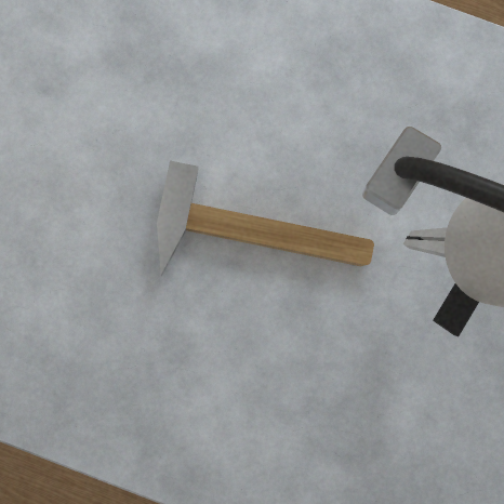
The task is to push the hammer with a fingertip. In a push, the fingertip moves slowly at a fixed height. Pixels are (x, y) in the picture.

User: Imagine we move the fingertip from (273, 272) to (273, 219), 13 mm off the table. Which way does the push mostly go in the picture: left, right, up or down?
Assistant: up

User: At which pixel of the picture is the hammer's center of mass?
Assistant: (185, 212)

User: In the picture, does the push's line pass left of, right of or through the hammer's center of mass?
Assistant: Right of it

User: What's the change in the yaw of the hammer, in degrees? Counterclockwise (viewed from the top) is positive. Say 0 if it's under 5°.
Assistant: 19
